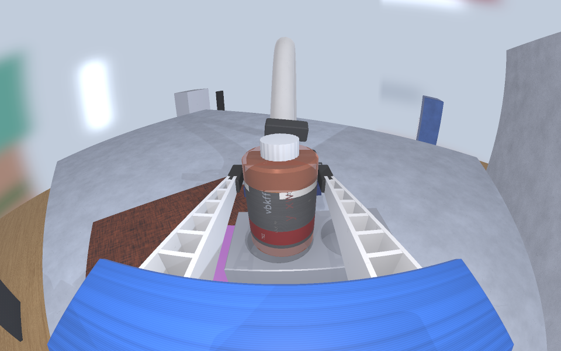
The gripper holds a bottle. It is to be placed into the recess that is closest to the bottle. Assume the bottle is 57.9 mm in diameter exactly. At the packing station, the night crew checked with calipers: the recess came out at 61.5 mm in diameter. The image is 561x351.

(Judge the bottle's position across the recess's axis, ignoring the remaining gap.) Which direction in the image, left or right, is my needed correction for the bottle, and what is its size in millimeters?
Left, 3 mm
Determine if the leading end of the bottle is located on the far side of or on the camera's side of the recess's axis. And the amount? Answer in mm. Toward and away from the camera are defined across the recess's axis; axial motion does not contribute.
0 mm
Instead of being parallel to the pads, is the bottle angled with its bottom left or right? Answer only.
Right
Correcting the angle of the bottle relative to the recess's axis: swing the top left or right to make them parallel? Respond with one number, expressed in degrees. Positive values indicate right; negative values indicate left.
0.6
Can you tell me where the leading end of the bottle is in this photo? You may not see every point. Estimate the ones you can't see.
x=282, y=235
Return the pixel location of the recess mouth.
x=279, y=236
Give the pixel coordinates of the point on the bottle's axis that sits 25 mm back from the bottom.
x=281, y=214
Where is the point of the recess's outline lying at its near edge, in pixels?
x=279, y=261
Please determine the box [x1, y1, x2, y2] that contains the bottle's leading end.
[254, 218, 310, 256]
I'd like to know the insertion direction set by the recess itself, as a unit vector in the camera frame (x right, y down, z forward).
[0.02, 0.89, 0.46]
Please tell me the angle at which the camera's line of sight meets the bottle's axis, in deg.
47.0
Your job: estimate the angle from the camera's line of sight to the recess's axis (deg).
46.1
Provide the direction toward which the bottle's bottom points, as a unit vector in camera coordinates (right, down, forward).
[0.03, 0.89, 0.45]
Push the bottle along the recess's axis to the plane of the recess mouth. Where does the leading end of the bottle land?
x=282, y=236
